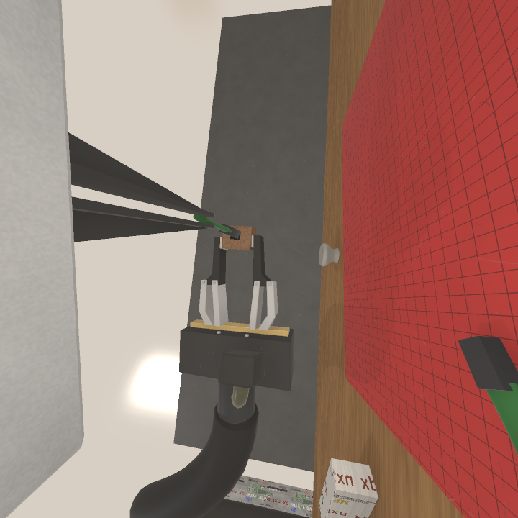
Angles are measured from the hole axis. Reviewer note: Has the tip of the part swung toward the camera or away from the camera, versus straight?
The tip has swung 6° toward the camera.

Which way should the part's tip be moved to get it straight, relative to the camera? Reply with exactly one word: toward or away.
away

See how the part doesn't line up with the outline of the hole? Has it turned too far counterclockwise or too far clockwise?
clockwise

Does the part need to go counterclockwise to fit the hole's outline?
Yes

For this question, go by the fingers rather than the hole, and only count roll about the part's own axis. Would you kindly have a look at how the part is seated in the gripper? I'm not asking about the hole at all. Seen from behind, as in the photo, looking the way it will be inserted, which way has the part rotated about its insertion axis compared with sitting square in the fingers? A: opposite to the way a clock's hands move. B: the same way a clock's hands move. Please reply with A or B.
B

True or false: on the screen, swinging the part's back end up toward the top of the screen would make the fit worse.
True

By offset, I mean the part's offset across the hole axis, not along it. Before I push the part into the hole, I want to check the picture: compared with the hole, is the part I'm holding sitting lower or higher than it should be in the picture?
higher

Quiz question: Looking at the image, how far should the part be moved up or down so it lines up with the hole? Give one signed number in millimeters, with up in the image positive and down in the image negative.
-1.9 mm

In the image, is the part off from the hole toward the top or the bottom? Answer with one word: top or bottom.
top
